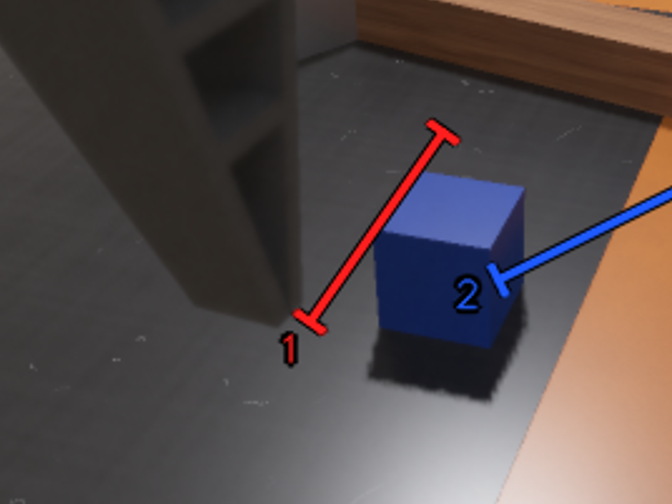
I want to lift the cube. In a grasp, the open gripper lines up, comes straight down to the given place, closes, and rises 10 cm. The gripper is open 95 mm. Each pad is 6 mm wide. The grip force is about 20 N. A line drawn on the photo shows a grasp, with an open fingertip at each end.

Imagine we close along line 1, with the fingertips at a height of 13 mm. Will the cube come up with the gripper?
No
